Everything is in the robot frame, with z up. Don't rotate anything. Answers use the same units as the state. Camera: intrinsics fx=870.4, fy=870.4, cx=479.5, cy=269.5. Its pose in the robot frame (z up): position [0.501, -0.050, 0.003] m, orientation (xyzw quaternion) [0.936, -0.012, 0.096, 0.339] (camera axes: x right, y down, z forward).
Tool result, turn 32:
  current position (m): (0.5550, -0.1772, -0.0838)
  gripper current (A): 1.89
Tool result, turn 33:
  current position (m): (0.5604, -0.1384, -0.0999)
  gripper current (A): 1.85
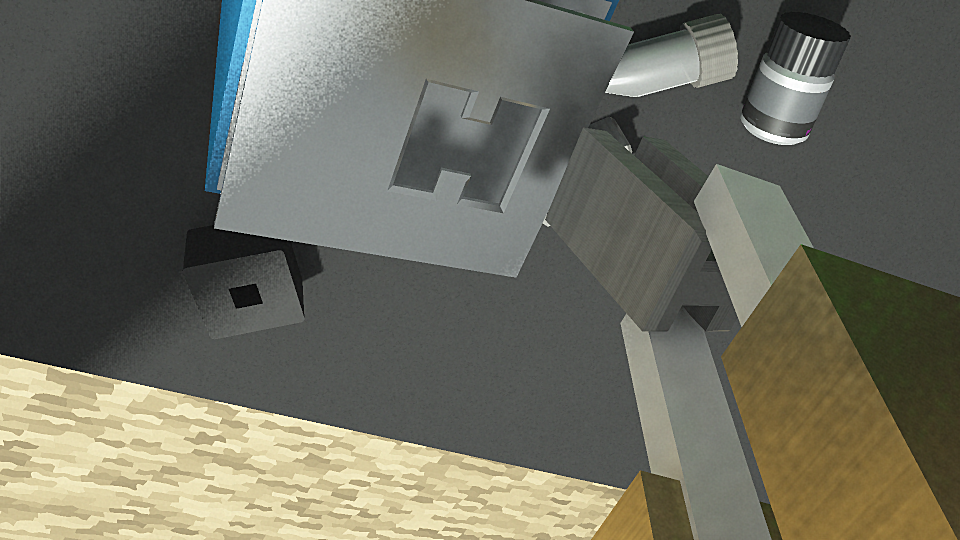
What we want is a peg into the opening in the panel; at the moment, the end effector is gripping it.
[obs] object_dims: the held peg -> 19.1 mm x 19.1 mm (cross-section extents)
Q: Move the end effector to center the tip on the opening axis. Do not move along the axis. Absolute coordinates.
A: (0.5354, -0.1333, -0.0999)
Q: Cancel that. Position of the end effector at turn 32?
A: (0.5550, -0.1772, -0.0838)
